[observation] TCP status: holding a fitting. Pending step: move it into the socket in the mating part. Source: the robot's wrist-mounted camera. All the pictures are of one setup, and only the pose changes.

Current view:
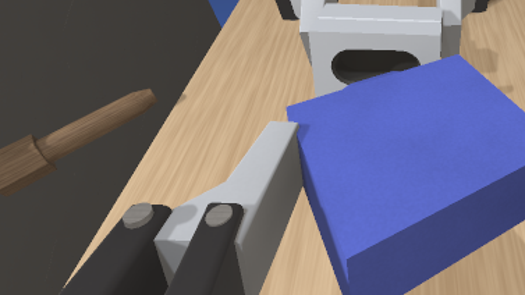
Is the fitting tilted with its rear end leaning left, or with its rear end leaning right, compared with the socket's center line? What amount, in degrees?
right, 30 degrees
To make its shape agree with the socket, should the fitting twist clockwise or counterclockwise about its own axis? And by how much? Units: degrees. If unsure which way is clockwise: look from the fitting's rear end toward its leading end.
clockwise, 1 degree
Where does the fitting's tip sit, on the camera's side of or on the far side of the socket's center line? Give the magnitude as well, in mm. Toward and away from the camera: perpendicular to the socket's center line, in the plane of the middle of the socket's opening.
far side, 4 mm

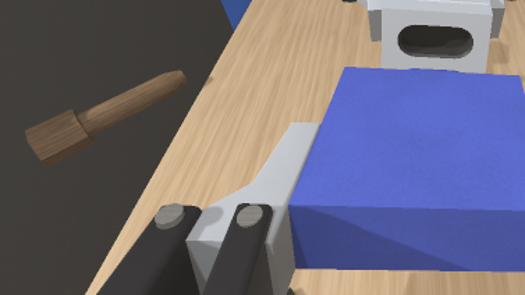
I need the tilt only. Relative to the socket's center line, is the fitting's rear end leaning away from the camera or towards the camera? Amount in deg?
0 degrees
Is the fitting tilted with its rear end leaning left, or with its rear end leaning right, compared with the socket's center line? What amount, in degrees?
0 degrees
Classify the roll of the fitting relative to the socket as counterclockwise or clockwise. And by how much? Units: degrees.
0 degrees
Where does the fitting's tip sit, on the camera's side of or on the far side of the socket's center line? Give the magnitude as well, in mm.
0 mm

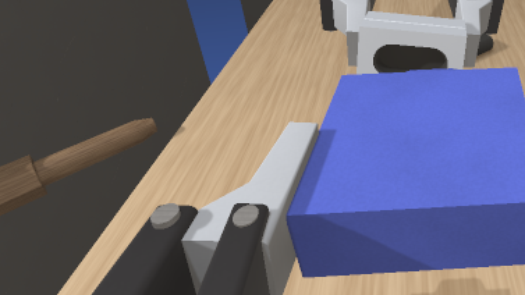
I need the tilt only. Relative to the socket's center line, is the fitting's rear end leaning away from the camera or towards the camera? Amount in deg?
away, 10 degrees
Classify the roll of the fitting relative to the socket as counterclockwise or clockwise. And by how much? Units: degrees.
counterclockwise, 9 degrees
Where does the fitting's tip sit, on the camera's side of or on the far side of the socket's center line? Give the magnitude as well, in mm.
camera's side, 7 mm

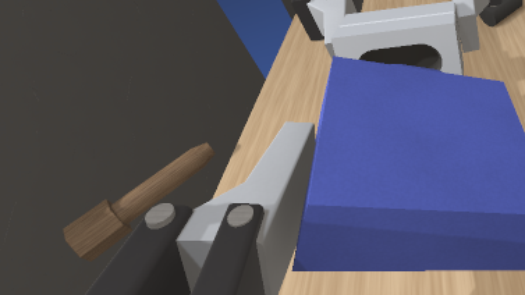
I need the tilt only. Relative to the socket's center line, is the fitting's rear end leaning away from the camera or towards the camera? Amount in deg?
away, 4 degrees
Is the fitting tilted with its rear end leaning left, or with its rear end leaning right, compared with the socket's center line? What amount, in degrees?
right, 10 degrees
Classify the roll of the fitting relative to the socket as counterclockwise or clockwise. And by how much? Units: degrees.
clockwise, 25 degrees

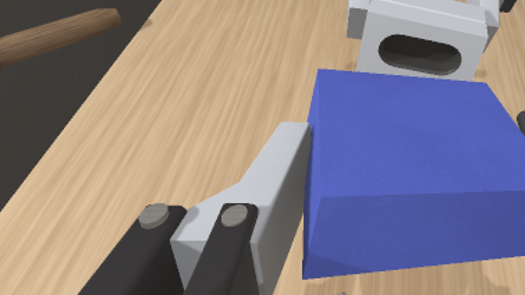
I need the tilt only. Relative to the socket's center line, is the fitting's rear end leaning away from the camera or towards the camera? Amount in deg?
towards, 11 degrees
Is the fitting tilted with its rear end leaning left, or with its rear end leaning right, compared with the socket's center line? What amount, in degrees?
right, 15 degrees
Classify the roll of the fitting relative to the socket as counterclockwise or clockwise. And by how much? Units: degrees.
clockwise, 2 degrees
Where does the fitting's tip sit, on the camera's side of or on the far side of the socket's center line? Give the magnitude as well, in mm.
far side, 6 mm

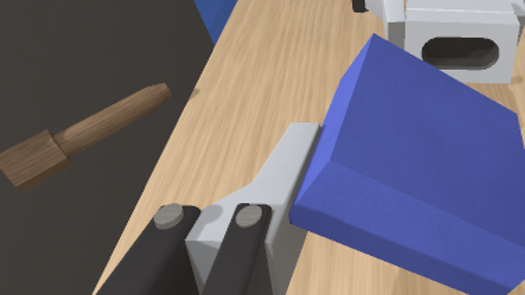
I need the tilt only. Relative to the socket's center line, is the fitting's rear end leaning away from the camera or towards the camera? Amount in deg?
towards, 1 degree
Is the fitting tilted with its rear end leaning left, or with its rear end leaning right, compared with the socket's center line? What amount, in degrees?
left, 3 degrees
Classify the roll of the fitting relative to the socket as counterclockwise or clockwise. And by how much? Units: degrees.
clockwise, 30 degrees
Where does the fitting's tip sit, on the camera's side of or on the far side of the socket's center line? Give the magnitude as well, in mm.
camera's side, 2 mm

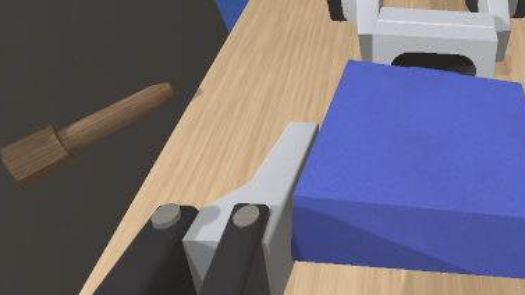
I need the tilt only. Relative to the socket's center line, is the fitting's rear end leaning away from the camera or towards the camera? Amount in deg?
0 degrees
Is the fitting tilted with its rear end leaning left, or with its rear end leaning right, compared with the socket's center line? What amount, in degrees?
0 degrees
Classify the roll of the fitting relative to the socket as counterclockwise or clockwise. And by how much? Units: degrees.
clockwise, 6 degrees
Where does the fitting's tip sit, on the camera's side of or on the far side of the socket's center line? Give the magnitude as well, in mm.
0 mm

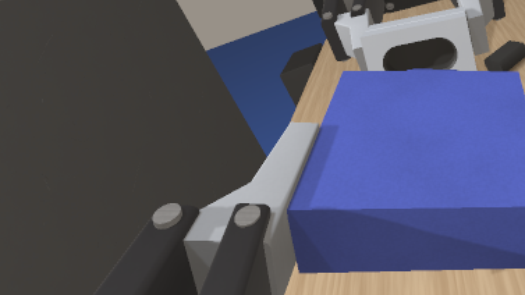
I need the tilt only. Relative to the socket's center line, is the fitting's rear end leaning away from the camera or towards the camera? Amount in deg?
away, 15 degrees
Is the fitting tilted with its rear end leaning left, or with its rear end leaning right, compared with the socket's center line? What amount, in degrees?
right, 2 degrees
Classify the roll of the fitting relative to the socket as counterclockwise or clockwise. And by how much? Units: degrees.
clockwise, 12 degrees
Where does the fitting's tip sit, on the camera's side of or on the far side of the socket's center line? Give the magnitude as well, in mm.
camera's side, 1 mm
